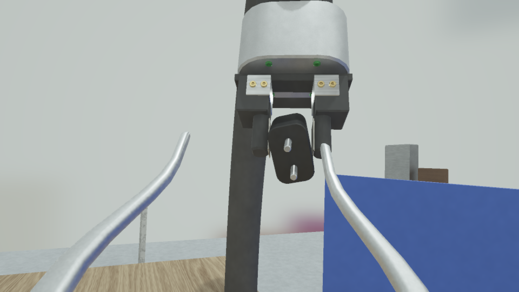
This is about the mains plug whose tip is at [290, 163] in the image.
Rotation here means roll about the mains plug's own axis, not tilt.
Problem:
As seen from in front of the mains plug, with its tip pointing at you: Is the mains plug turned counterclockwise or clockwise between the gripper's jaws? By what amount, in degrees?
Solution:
12.7 degrees counterclockwise
